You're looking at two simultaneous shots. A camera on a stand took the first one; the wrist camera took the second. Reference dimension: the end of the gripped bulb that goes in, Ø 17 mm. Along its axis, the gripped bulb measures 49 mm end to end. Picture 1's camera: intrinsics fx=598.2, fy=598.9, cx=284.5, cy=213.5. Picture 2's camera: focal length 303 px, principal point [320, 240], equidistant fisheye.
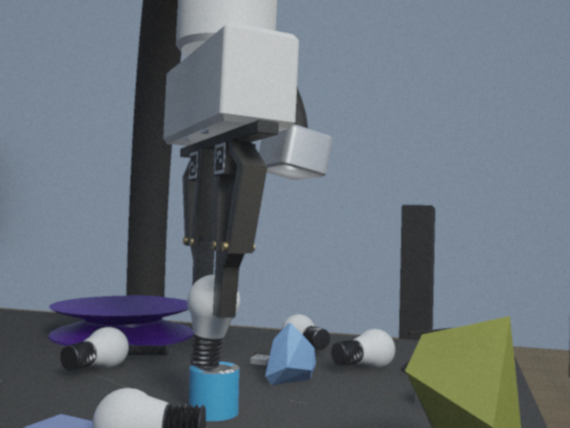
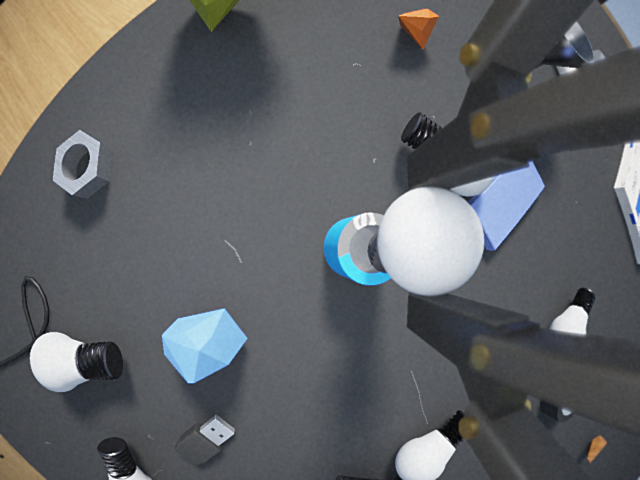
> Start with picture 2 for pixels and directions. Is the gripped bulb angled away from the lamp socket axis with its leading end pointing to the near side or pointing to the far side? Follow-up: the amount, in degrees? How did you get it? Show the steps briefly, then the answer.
Leading end at [388, 251]
30 mm back along its center line: [422, 243]
If it were straight, that would be at [430, 254]
The difference has a component of 8.6 px to the near side
At about 2.99 px/mm, that's 8.6 / 2.99 = 2.9 mm
Its back end leans asin(2.9 / 30) = 6° that way, so its leading end points to the far side
Final answer: Far side, 6°
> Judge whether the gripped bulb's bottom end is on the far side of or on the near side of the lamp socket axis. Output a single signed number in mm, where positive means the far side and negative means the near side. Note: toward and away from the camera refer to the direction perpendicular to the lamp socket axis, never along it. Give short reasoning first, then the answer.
Picture 2: leading end at [388, 251], lamp socket at [372, 249]
Picture 1: leading end at [204, 364], lamp socket at [214, 367]
Let g be the gap along the axis, d the offset away from picture 2's camera, and s the offset downward in picture 2
s ≈ 0.5 mm
In picture 2 it looks 5.9 mm out along the axis: 0.36 g + 0.93 d - 0.01 s = 5.9
In picture 1 it looks 1.7 mm out along the axis: 0.97 g - 0.06 d + 0.23 s = 1.7
Solving: g = 2.0 mm, d = 5.6 mm
Final answer: 5.6
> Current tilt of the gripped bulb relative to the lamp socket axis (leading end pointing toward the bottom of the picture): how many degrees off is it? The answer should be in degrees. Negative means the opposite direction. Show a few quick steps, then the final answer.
Leading end at [388, 251]
30 mm back along its center line: [422, 243]
If it were straight, that would be at [430, 254]
The difference has a component of 10.7 px toward the top of the picture
At about 3.57 px/mm, that's 10.7 / 3.57 = 3.0 mm
Its back end leans asin(3.0 / 30) = 6° that way, so its leading end points toward the bottom of the picture
Final answer: 6
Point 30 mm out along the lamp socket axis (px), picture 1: [216, 312]
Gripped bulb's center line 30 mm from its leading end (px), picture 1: [212, 310]
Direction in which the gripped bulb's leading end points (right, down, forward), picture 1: [-0.15, 0.99, 0.05]
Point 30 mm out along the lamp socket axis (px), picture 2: [410, 251]
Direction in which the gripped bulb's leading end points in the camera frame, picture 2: [-0.10, 0.11, 0.99]
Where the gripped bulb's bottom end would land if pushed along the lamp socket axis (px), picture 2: [386, 251]
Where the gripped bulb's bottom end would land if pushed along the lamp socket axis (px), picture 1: [204, 368]
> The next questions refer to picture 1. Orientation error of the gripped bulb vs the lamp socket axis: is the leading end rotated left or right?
Left
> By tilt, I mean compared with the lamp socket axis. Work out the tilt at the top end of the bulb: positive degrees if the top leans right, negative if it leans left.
+7°
